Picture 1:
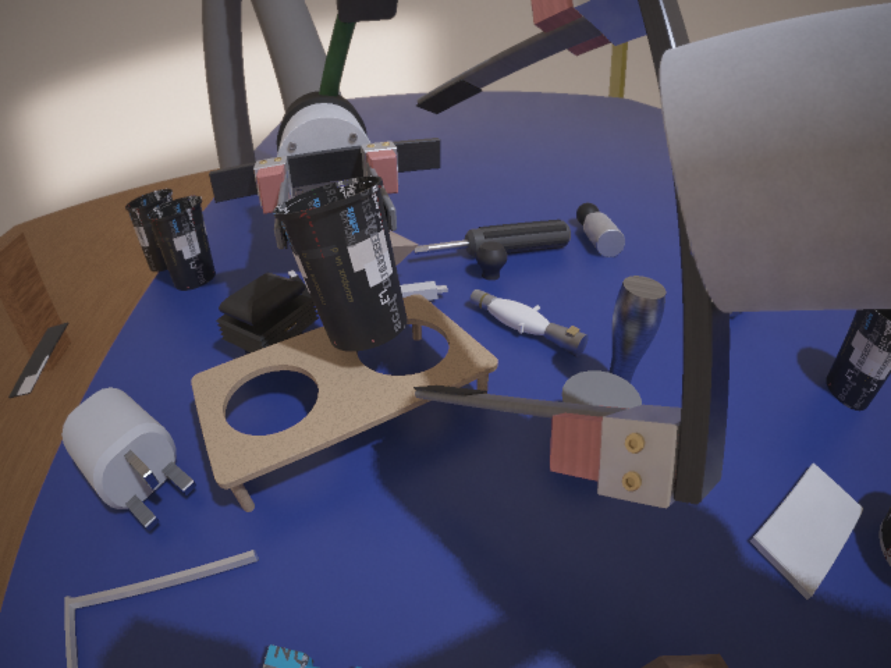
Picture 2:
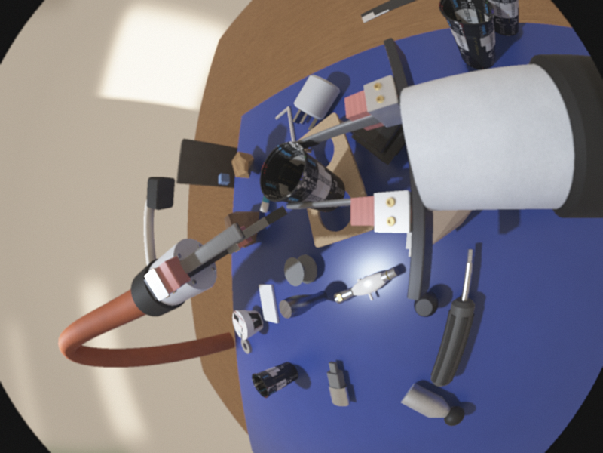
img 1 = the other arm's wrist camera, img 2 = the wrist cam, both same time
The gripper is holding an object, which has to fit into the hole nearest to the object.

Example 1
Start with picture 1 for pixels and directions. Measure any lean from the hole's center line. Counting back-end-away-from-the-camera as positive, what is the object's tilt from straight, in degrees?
6.5 degrees

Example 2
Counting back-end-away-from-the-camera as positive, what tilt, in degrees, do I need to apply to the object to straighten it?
-6.5 degrees

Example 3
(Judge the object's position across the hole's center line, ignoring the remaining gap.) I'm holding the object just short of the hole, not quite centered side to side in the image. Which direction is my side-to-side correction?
Rightward.

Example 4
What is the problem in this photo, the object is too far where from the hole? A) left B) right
A

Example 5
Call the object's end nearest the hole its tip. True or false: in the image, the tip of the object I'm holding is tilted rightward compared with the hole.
True

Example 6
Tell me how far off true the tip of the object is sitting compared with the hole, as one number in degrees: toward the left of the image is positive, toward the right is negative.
-9.2°

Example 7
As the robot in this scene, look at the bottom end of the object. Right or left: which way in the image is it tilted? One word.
right
